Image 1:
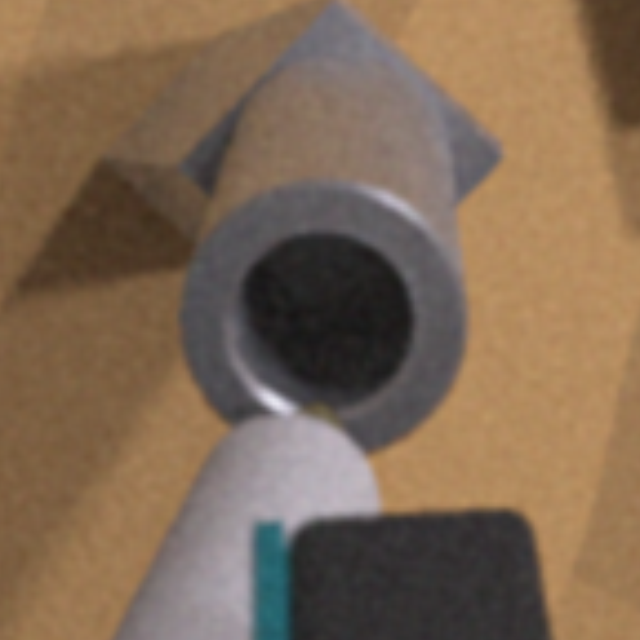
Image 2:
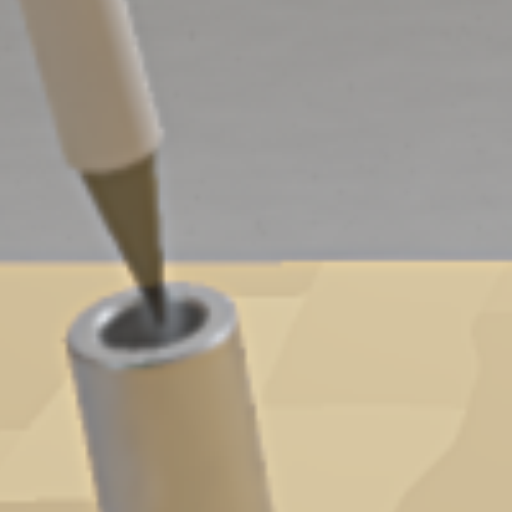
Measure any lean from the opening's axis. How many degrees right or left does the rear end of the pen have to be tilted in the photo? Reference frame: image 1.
4° right.
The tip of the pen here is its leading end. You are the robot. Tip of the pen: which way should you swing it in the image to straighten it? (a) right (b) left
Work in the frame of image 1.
b
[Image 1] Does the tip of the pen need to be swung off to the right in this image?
No.
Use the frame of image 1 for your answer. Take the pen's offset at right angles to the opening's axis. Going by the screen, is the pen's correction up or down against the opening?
The correction is up on the screen.
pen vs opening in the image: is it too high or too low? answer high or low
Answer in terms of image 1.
low
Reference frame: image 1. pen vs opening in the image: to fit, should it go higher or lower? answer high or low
high
